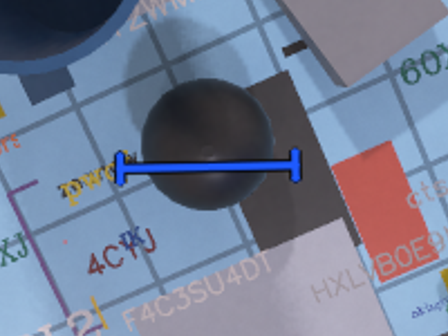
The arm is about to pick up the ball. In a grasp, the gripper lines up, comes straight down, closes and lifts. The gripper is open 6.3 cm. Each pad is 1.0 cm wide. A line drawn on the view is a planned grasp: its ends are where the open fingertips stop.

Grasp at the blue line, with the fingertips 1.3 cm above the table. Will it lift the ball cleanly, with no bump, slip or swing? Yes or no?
Yes
